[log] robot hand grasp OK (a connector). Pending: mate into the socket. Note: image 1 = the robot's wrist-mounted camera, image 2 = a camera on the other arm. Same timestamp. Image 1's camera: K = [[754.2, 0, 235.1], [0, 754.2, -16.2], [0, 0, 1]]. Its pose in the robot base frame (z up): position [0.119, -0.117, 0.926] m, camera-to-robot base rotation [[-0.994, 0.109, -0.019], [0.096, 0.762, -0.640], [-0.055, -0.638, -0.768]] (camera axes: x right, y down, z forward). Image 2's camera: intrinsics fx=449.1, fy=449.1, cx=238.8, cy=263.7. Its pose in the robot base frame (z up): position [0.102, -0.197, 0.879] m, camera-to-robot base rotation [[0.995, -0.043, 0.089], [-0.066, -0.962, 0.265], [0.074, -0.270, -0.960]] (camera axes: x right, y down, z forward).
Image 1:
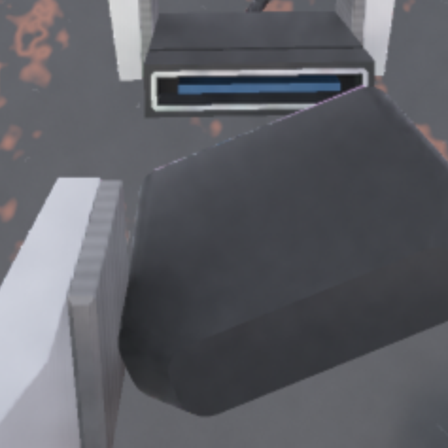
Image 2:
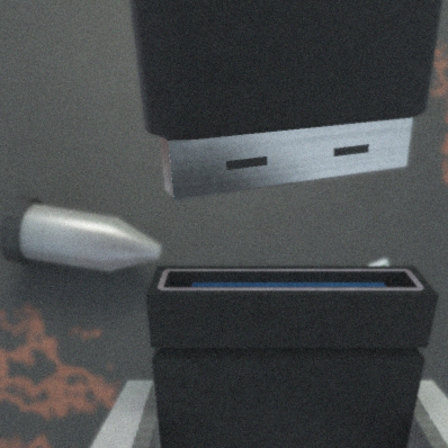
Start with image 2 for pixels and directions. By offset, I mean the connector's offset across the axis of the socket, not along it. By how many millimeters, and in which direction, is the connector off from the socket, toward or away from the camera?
3.6 mm away from the camera
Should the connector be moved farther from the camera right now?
No
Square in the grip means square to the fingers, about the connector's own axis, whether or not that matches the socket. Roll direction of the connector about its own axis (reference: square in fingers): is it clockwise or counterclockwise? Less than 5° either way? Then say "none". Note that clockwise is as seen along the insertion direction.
Counterclockwise
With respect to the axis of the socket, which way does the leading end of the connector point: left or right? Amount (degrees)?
2° right
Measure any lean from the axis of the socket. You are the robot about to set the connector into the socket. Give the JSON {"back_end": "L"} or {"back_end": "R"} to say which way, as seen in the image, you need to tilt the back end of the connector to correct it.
{"back_end": "R"}
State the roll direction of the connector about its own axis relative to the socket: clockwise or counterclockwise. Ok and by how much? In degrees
21° counterclockwise
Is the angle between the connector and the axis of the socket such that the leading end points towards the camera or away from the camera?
Away
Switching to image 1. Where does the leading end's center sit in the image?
(264, 140)
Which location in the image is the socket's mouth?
(259, 89)
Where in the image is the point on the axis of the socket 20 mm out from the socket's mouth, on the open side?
(269, 134)
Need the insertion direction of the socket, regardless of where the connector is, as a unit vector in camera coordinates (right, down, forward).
[-0.04, -0.17, 0.98]
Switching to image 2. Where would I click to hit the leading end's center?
(292, 178)
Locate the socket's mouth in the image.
(288, 279)
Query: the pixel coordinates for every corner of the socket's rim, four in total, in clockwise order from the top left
(168, 271), (405, 271), (418, 287), (163, 287)
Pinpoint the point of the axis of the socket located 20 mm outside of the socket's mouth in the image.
(296, 130)
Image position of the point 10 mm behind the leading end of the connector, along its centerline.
(294, 99)
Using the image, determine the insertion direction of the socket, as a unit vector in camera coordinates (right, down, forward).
[0.00, 0.91, 0.42]
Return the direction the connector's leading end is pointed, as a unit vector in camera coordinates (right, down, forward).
[0.03, 0.90, 0.44]
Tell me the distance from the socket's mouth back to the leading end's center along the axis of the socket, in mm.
13.2
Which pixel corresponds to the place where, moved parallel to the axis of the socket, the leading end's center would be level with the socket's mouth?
(288, 268)
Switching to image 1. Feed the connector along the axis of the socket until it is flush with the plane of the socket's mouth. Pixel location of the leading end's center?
(258, 110)
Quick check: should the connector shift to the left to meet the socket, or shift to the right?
It should shift to the right.
